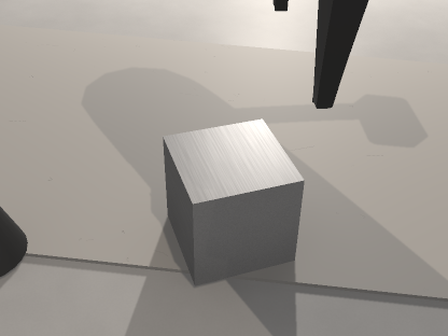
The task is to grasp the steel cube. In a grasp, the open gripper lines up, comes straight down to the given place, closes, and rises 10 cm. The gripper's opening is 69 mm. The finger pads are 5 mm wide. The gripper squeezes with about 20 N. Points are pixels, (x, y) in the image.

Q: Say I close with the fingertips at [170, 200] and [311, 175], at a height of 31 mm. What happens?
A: It's held firmly, and lifts cleanly.
